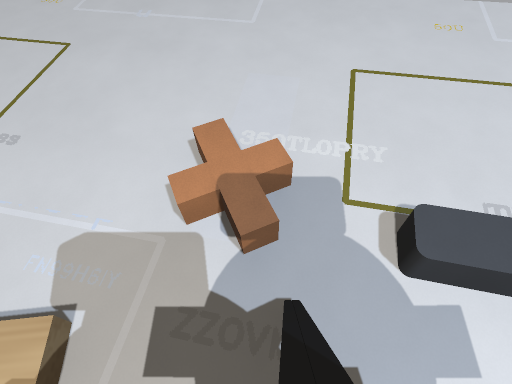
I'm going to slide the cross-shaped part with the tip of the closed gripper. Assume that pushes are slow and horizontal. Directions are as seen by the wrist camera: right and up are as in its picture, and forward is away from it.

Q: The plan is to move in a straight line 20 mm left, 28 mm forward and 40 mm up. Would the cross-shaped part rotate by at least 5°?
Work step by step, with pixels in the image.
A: The push goes from (291, 304) to (245, 205).
In the image, it goes mostly up.
The center of mass is at (232, 180). Projected to the push's height, it's at (233, 185).
The push's line passes through the center of mass.
Pushing up, through the center of mass, slides it with almost no turn.
Answer: No

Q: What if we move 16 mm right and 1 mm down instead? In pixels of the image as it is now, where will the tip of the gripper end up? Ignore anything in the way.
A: (329, 306)

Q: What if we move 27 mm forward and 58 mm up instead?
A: (285, 170)

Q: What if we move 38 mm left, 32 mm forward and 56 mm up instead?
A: (212, 175)
